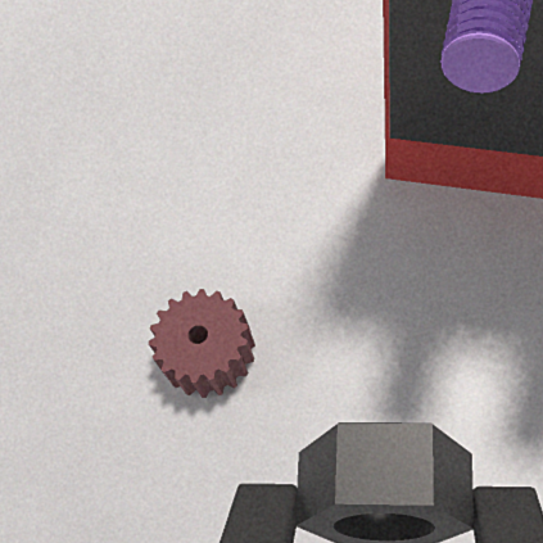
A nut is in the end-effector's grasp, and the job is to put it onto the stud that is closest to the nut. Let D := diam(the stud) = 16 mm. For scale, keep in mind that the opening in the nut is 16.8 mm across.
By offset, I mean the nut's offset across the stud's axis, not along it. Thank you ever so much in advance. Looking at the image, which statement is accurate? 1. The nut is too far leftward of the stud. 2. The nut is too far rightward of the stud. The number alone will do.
1
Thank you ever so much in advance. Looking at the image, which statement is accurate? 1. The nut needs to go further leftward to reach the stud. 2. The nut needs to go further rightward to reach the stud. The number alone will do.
2
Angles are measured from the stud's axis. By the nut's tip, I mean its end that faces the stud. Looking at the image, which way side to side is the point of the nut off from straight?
Left
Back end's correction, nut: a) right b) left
b
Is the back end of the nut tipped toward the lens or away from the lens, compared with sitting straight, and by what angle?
Toward the lens, 5°
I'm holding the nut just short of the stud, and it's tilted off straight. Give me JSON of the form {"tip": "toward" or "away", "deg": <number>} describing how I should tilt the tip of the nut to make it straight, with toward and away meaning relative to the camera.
{"tip": "toward", "deg": 5}
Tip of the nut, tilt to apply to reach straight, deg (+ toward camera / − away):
5°
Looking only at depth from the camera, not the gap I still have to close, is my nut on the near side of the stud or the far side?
It's on the near side.
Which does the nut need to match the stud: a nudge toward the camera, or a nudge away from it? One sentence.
It needs a nudge away from the camera.
